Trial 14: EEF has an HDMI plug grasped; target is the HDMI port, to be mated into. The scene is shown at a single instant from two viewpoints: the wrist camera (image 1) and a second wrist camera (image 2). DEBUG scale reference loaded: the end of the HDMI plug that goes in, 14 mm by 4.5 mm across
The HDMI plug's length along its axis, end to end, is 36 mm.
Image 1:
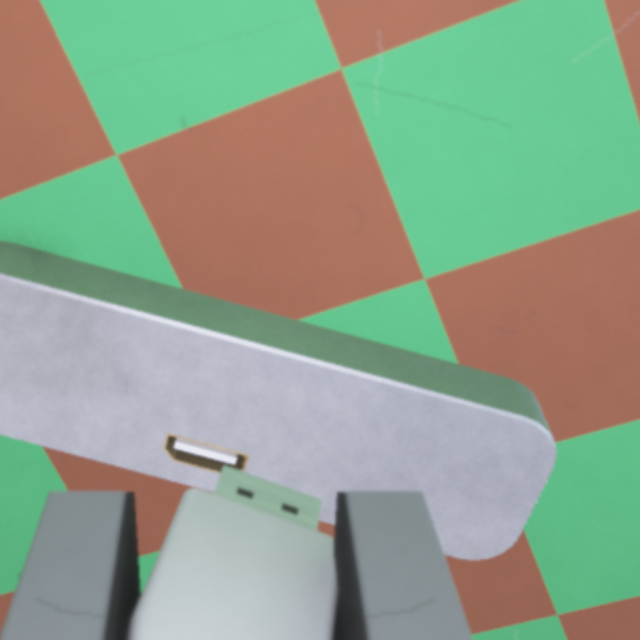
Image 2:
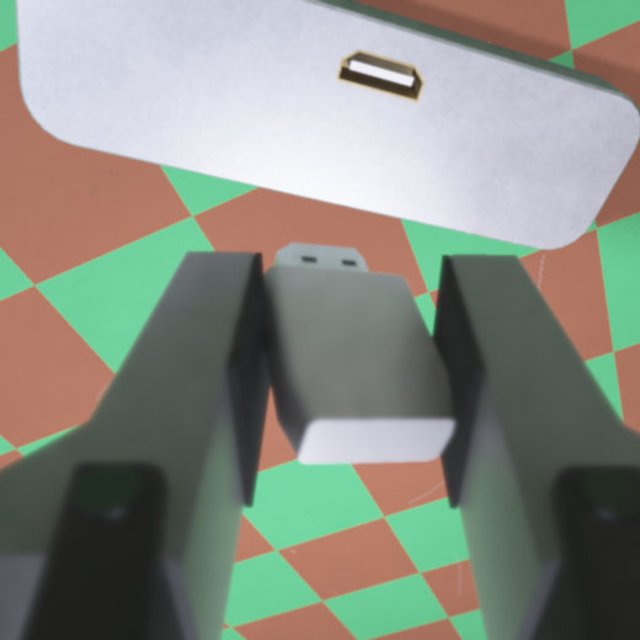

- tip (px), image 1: (268, 494)
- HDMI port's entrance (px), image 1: (204, 456)
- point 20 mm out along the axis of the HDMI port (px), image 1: (190, 545)
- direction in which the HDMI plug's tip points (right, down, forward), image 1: [0.21, -0.23, 0.95]
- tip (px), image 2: (320, 256)
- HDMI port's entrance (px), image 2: (382, 74)
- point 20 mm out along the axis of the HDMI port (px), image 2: (400, 114)
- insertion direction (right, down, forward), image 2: [-0.08, -0.65, 0.75]
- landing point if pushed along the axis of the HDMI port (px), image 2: (312, 180)
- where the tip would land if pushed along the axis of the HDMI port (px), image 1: (275, 371)

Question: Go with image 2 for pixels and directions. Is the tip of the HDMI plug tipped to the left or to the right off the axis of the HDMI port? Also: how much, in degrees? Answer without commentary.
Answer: 5.7° left

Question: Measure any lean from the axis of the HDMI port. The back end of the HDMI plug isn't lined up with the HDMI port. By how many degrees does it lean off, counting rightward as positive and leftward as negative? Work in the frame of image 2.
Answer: +5.7°

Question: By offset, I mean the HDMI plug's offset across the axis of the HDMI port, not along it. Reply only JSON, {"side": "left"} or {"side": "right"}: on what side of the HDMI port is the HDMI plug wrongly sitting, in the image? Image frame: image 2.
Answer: {"side": "left"}

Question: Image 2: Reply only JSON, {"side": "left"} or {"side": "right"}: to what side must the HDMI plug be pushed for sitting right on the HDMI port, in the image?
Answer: {"side": "right"}

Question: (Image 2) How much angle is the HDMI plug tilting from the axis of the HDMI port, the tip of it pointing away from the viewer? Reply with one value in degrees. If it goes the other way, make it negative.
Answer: -7.6

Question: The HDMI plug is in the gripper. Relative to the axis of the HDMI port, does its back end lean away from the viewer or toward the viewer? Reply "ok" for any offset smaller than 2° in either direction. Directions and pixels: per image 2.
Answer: away

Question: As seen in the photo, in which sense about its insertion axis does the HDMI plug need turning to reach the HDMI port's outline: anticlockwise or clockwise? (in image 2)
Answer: clockwise

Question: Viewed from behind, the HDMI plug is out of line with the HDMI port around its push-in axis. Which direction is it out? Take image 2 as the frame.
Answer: Counterclockwise

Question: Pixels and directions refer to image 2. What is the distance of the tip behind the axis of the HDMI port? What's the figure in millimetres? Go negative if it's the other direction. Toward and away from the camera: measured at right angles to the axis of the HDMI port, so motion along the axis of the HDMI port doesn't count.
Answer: +14.8
